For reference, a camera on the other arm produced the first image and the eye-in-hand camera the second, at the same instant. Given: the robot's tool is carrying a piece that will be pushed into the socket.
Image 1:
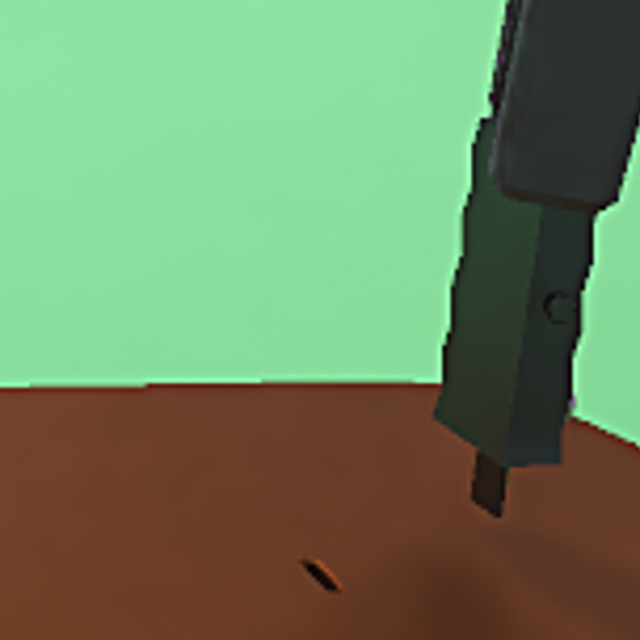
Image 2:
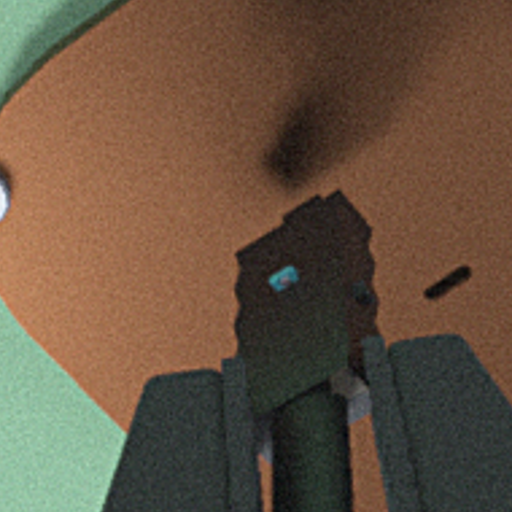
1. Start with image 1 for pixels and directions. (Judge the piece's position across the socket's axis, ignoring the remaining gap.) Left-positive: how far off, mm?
-10.0 mm

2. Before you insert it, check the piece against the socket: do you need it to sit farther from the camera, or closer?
Closer

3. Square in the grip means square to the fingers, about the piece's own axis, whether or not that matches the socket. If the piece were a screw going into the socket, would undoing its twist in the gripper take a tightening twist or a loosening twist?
It would take a tightening twist of 28.9 degrees.

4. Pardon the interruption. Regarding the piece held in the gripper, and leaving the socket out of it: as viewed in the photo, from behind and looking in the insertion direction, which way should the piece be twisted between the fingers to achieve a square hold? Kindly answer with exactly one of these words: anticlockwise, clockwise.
clockwise

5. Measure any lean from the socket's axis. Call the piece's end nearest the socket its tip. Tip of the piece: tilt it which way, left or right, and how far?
3.8° to the left

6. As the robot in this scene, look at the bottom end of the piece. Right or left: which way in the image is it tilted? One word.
right

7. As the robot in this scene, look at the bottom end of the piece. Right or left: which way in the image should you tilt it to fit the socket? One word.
left

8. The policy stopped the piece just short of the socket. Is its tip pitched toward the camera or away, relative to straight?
Its tip is pitched toward the camera.

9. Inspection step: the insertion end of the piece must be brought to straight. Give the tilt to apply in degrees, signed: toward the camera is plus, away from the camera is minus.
-5.0°
